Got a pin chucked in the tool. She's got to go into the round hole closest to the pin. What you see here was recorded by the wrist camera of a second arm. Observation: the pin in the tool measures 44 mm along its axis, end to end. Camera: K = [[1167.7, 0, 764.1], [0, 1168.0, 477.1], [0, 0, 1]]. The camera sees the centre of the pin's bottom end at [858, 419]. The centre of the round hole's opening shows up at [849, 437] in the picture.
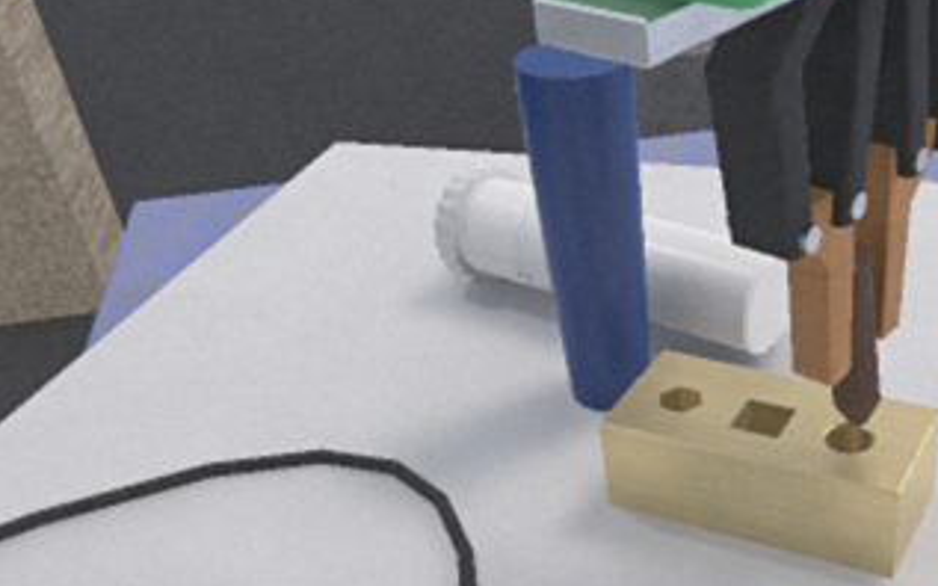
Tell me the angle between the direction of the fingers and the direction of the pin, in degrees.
11

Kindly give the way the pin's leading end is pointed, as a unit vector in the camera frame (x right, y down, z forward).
[0.13, 0.67, 0.73]

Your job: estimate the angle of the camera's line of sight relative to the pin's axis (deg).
45

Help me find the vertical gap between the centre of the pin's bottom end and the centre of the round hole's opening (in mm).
5.7

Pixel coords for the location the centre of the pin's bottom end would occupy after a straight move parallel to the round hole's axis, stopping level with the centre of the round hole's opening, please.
[857, 440]

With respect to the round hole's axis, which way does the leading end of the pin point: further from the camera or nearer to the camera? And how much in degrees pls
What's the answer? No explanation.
9 degrees further

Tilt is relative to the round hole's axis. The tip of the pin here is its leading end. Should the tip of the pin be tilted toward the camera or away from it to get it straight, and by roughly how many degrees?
Toward the camera, 9°

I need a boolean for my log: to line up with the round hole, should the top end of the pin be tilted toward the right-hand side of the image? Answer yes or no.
yes

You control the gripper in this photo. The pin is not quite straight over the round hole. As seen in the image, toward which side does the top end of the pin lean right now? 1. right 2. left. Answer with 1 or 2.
2

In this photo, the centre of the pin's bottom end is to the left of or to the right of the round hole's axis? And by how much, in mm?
1.9 mm right
